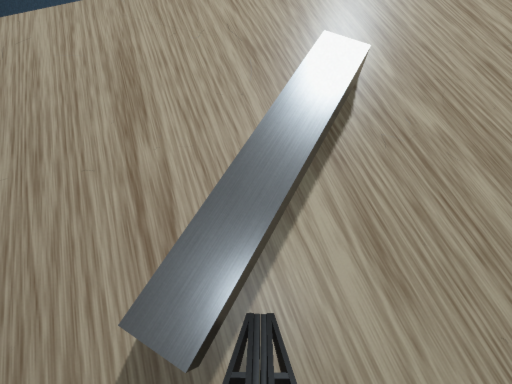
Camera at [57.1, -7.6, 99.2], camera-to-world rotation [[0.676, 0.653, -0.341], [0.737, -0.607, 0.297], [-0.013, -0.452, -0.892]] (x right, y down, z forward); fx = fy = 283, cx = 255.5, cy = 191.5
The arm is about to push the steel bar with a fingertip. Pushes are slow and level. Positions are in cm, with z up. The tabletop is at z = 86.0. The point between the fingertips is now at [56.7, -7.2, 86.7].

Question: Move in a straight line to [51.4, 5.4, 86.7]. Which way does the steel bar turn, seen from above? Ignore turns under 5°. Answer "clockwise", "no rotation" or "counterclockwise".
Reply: no rotation

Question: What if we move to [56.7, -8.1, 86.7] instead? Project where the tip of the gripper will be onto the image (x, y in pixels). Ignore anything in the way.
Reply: [242, 337]
